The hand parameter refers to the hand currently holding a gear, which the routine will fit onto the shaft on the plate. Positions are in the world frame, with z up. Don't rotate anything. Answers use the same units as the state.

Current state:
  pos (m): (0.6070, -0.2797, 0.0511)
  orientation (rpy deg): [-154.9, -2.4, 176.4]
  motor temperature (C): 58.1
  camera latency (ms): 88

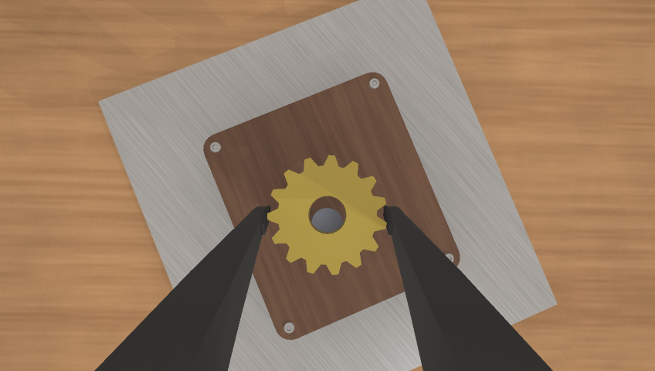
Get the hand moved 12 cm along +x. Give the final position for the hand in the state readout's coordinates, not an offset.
(0.7270, -0.2797, 0.0511)
